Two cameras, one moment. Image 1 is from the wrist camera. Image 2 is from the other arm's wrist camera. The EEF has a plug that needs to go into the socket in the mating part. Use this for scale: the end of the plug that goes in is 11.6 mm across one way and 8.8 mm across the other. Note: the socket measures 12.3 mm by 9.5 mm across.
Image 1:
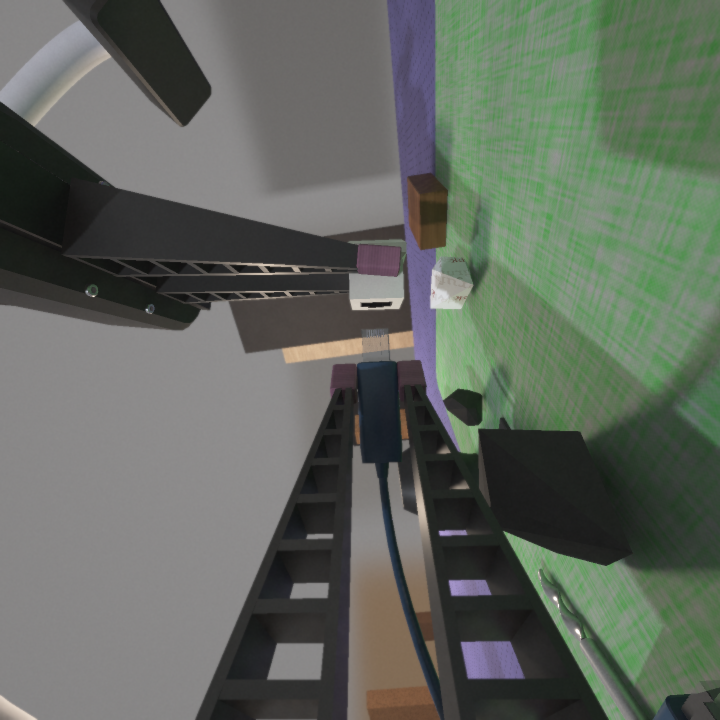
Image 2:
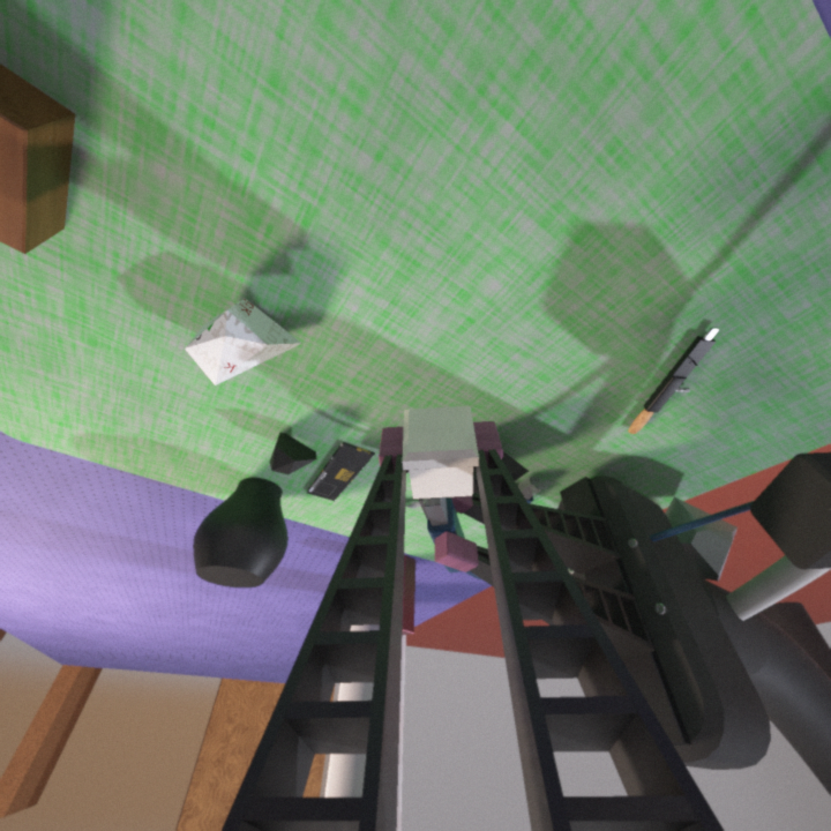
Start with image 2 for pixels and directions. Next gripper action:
Swing the plug's back end 10 degrees to the left, pivoting on its leading end. Shift the plug 4.3 mm to the right and 0.7 mm further from the camera. Then guide it straight in.
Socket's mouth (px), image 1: [376, 304]
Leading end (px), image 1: [374, 330]
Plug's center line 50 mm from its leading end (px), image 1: [381, 447]
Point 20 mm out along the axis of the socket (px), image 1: [377, 350]
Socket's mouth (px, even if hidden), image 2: [441, 473]
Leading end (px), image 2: [431, 492]
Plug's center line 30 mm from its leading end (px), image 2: [446, 530]
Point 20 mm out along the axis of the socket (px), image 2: [443, 503]
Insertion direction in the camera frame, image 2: [-0.08, -0.74, -0.67]
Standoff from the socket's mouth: 10.9 mm
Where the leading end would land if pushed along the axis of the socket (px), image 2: [430, 475]
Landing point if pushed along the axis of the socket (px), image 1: [374, 306]
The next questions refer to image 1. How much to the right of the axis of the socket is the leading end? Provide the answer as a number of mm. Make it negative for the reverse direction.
-0.9
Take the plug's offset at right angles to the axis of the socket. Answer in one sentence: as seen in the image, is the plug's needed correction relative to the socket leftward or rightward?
Its needed correction is rightward.
